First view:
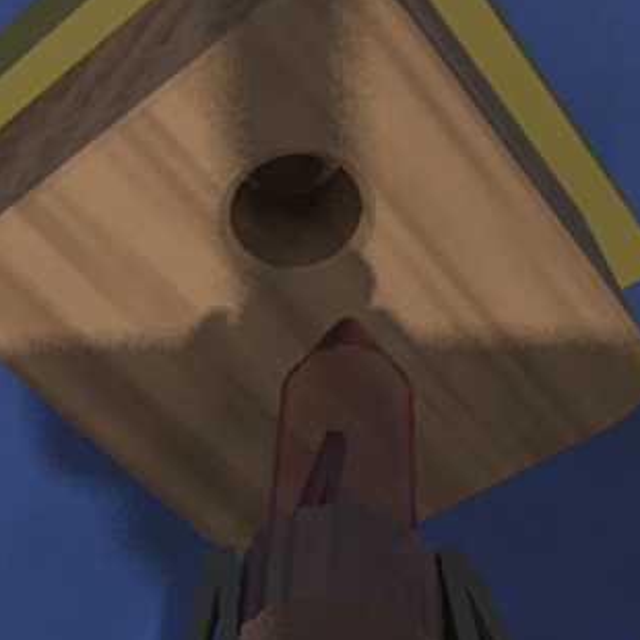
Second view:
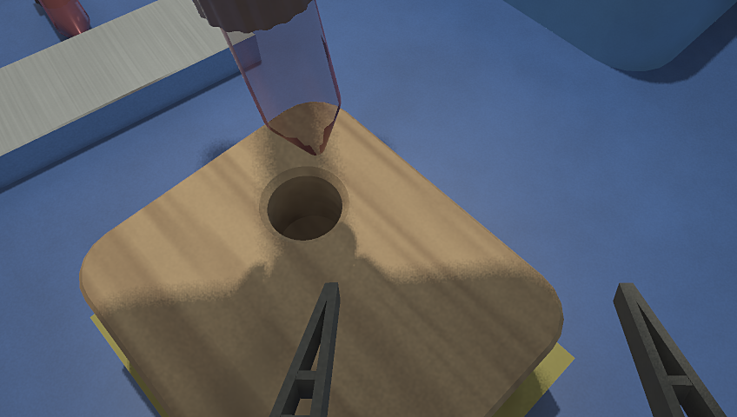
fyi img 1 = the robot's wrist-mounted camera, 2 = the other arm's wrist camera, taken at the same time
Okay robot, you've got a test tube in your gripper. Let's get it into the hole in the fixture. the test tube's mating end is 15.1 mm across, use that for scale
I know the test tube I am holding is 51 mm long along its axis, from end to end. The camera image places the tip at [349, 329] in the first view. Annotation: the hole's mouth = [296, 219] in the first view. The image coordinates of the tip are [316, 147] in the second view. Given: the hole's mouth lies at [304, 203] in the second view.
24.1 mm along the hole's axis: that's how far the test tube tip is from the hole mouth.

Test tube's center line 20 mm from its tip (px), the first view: [344, 436]
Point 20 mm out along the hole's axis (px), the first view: [306, 301]
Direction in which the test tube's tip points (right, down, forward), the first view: [0.18, -0.64, 0.75]
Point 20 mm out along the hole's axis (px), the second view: [294, 155]
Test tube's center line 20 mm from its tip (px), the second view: [292, 81]
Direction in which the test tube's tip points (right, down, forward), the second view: [0.13, 0.49, 0.86]
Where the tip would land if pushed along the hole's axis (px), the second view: [324, 206]
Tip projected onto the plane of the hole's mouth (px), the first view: [331, 227]
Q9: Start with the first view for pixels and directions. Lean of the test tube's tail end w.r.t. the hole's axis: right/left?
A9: Left
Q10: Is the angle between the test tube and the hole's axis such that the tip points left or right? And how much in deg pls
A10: Right, 7 deg
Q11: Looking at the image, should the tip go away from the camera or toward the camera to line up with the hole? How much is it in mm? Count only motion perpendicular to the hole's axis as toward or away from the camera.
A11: Toward, 2.3 mm
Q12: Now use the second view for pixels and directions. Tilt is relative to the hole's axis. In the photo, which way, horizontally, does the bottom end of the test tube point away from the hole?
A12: Right
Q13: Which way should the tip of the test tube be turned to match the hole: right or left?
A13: Left
